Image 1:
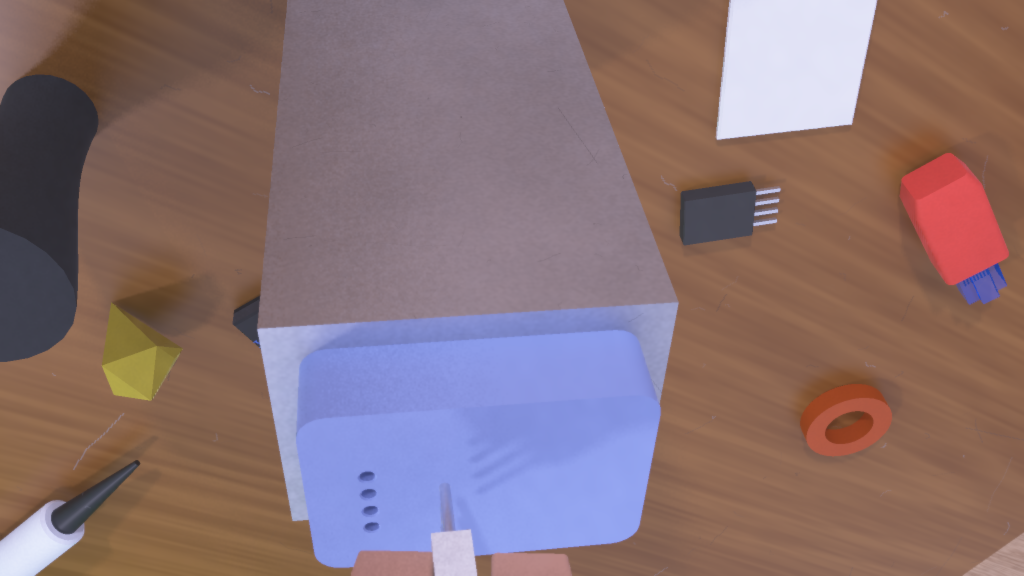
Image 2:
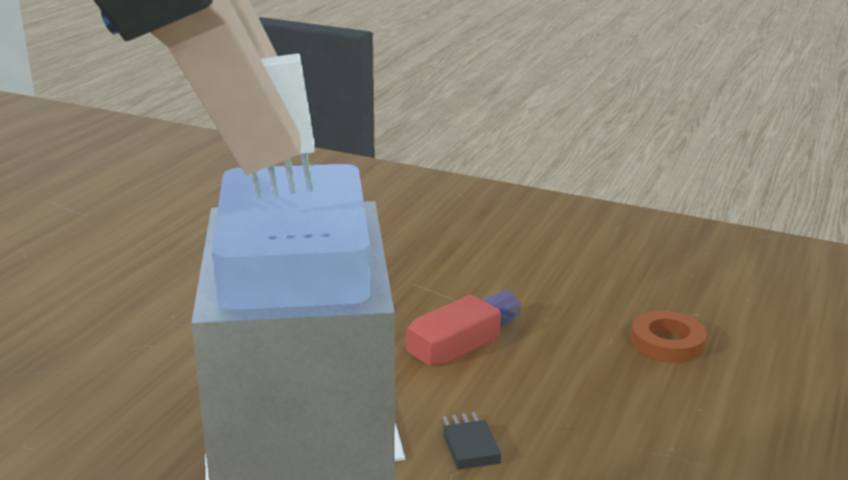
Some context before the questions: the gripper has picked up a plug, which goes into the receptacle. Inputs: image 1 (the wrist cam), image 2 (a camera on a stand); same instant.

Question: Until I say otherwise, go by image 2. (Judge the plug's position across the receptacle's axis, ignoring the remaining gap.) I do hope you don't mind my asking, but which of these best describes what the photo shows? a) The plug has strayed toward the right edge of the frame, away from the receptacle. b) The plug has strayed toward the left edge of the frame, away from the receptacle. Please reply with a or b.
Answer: b
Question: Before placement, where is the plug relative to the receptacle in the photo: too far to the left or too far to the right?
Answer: It's too far to the left.
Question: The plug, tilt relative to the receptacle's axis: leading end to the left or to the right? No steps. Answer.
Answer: Right
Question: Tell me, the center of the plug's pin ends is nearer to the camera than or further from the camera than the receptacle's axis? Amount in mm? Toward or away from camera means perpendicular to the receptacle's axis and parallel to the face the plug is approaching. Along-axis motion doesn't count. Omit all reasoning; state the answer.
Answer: 9.5 mm further
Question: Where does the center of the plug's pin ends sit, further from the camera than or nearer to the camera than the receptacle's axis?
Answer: Further
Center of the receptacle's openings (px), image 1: (369, 503)
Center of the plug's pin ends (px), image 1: (445, 516)
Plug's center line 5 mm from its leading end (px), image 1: (448, 547)
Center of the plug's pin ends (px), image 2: (284, 194)
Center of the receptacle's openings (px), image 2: (298, 235)
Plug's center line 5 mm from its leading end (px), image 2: (280, 171)
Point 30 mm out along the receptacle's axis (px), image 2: (291, 91)
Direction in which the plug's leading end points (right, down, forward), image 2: [0.11, 0.89, 0.45]
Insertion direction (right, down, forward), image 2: [-0.01, 0.90, 0.44]
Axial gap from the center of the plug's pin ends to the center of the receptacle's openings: 5.0 mm
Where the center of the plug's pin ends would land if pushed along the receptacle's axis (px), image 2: (286, 216)
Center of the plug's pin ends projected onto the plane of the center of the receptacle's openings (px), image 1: (442, 484)
